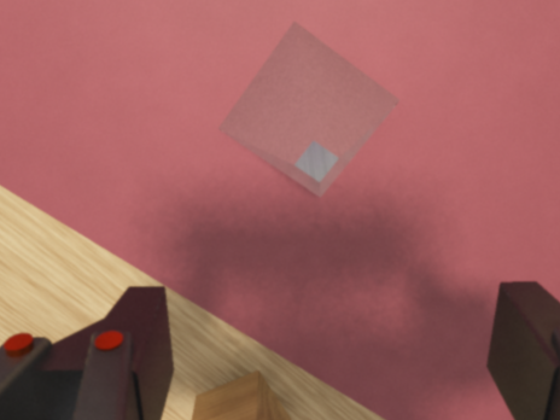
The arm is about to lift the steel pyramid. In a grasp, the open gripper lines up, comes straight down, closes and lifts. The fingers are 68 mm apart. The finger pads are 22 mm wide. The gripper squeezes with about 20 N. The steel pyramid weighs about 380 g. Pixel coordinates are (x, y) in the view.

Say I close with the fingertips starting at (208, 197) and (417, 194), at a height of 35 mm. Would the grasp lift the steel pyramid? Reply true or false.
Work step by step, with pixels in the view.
Way in: clear.
The fingers overlap it by 14 mm from their tips.
They meet a corner or a slope.
That's too steep for friction to hold.
Answer: false
